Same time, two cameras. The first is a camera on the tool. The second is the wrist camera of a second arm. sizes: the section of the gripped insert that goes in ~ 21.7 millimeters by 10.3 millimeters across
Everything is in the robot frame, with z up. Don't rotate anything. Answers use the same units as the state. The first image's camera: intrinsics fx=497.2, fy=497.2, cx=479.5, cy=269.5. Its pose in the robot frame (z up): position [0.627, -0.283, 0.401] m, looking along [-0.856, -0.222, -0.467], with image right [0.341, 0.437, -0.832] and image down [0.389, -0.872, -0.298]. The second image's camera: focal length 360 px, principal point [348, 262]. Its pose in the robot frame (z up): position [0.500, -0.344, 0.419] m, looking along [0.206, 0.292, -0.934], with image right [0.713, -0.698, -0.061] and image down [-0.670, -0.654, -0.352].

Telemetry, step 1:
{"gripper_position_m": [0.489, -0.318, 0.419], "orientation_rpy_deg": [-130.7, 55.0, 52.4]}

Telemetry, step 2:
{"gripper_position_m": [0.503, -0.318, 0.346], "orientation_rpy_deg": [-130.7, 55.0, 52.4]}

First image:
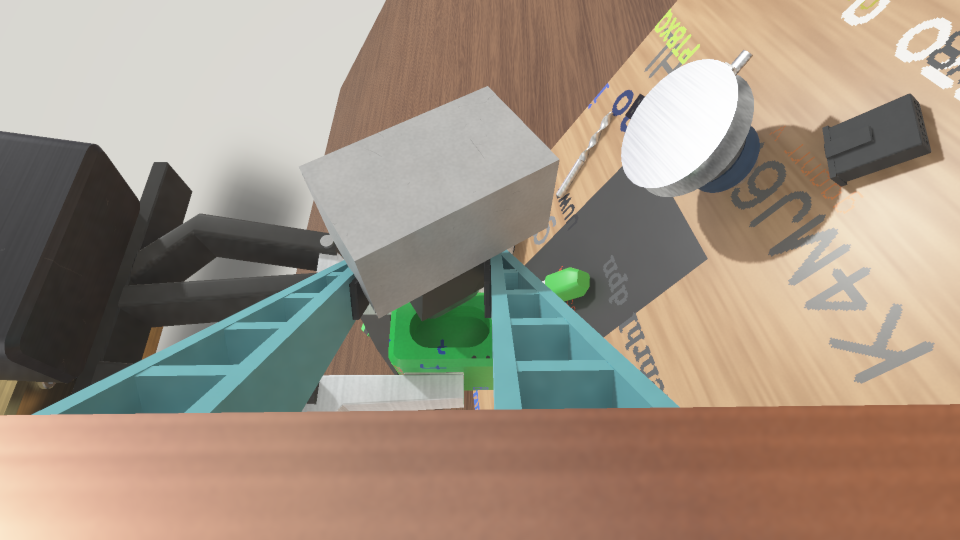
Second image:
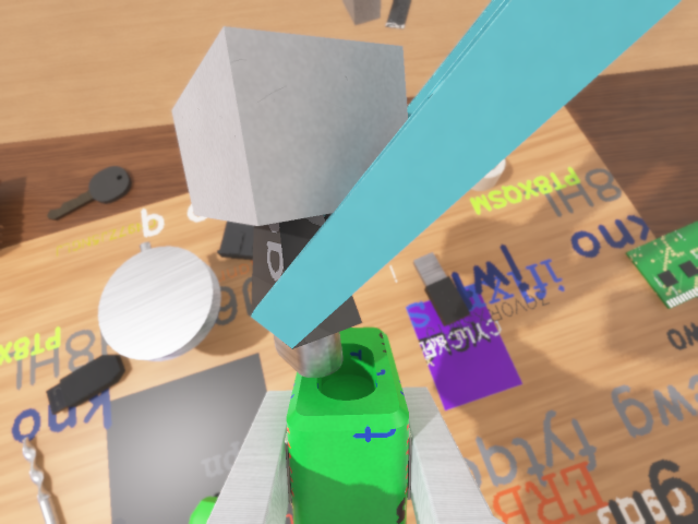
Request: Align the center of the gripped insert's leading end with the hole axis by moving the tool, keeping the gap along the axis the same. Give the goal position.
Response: [0.510, -0.324, 0.345]
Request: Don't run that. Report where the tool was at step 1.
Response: [0.489, -0.318, 0.419]
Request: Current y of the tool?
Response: -0.318
